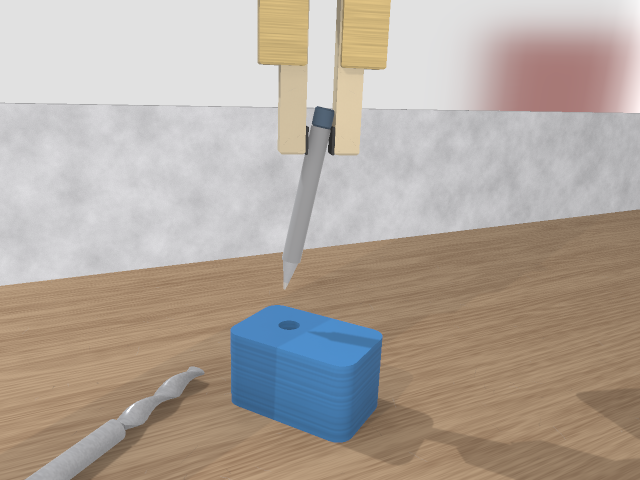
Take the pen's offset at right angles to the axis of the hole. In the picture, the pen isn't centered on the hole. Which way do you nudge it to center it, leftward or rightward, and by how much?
Rightward, 3 mm

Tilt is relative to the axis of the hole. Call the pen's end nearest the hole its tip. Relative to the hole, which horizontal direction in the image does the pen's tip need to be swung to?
Right

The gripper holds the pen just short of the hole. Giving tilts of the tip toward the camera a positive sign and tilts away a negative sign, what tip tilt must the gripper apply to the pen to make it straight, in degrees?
-2°
